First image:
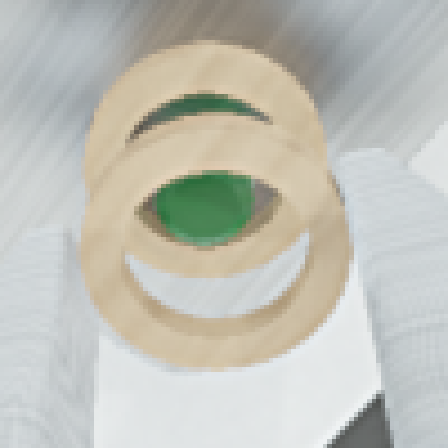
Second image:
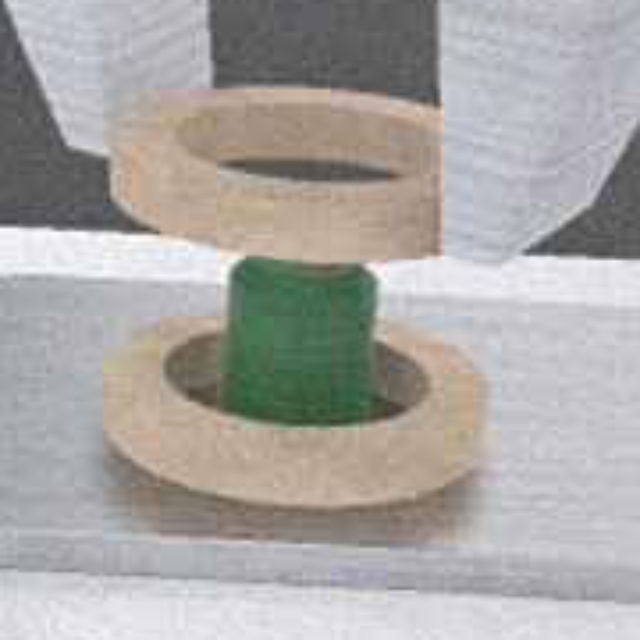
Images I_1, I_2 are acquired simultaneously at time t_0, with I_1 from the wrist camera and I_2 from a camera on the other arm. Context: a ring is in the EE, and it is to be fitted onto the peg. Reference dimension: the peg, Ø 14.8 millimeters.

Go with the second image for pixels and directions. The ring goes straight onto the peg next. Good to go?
Yes. It's lined up and straight, so push it straight on.

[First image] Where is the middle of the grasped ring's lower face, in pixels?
x=215, y=238

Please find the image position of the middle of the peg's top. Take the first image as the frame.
x=204, y=208

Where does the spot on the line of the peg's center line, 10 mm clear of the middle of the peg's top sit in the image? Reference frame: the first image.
x=204, y=240

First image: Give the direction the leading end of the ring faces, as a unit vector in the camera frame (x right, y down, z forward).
[0.06, -0.52, 0.85]

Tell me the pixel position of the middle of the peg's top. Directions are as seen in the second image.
x=305, y=258

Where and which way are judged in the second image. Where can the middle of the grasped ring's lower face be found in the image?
x=308, y=198

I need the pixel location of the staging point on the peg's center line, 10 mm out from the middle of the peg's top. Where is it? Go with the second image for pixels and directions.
x=312, y=160

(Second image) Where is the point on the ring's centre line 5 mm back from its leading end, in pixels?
x=312, y=148

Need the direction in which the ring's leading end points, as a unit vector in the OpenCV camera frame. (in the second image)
[-0.05, 0.94, 0.34]

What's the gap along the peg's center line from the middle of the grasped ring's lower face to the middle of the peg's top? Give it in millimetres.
6.8 mm

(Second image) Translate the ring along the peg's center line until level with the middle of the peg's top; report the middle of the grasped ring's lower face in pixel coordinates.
x=303, y=265

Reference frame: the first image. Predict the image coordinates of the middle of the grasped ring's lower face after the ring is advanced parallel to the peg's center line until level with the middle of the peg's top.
x=215, y=216
